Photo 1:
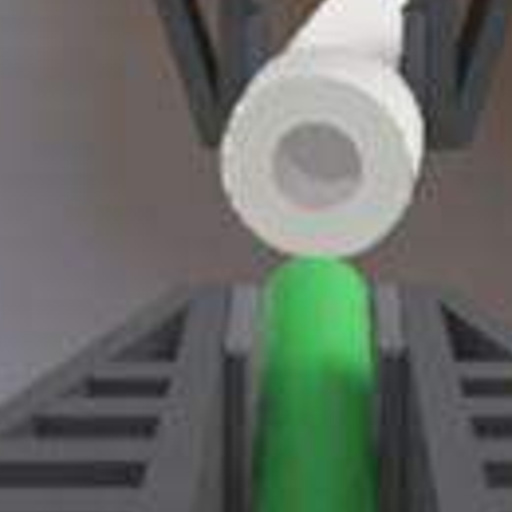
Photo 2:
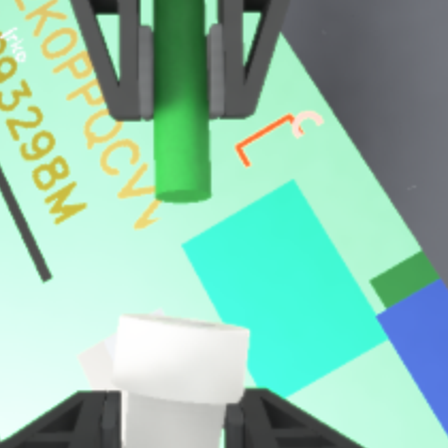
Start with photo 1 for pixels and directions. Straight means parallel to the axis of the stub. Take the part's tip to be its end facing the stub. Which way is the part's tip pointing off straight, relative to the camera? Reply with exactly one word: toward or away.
toward
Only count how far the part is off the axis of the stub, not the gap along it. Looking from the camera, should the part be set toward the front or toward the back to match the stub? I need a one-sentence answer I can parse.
It should be set toward the back.
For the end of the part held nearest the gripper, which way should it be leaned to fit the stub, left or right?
left
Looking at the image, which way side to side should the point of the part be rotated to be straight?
Right
